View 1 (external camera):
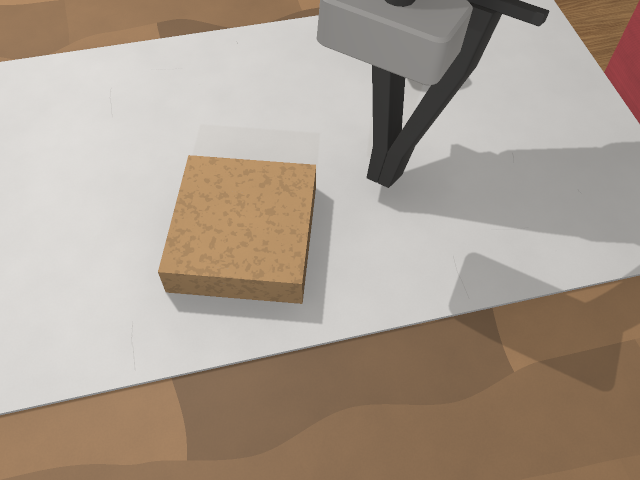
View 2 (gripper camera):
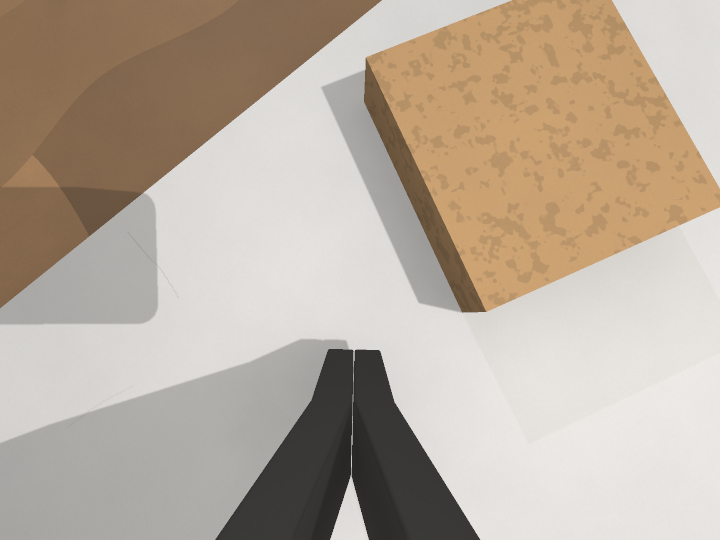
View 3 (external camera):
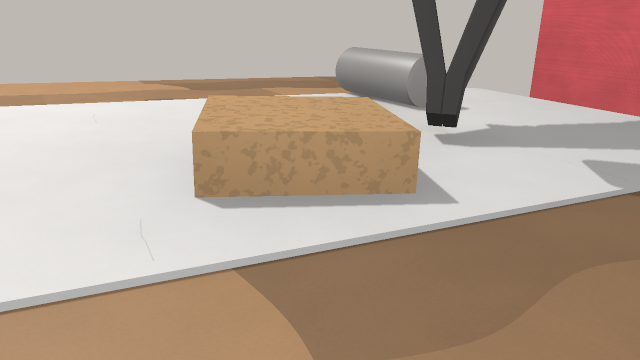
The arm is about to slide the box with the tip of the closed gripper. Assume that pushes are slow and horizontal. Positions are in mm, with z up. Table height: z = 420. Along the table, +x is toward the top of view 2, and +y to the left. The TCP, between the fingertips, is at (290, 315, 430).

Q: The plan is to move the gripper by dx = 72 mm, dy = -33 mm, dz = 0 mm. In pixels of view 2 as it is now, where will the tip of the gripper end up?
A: (457, 150)

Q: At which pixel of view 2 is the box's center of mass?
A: (525, 146)

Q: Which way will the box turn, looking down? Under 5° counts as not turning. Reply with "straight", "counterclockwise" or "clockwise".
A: clockwise
